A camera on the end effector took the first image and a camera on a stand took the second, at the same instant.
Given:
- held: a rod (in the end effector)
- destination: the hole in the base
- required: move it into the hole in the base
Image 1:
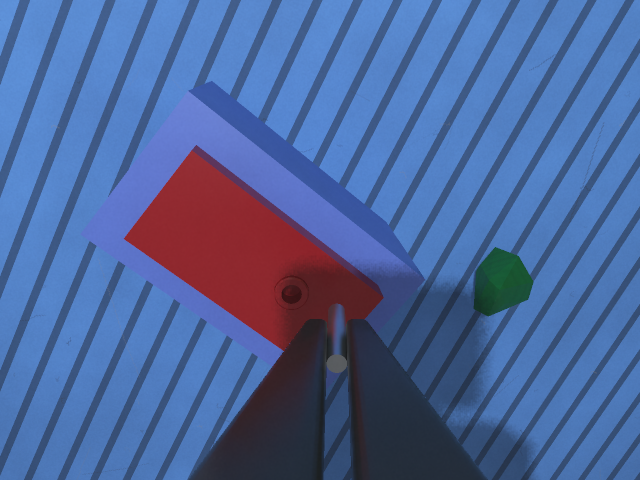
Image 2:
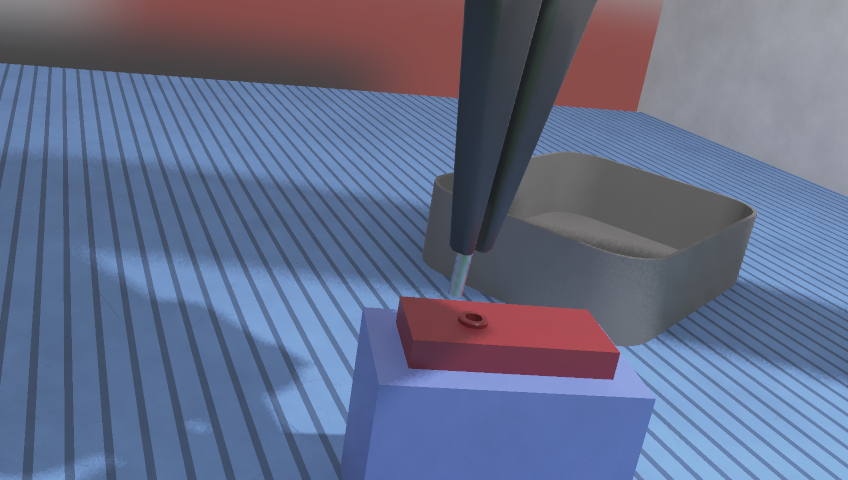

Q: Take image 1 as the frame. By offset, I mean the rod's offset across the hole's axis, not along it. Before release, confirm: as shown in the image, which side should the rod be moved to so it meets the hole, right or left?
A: Left

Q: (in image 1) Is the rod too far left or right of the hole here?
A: right

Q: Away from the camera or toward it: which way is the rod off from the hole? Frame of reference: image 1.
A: away

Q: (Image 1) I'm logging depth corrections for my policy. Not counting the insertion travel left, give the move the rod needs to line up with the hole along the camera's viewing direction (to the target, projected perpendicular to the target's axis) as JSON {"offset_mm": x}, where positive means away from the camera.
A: {"offset_mm": -3}

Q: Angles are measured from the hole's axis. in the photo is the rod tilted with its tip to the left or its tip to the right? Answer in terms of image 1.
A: right
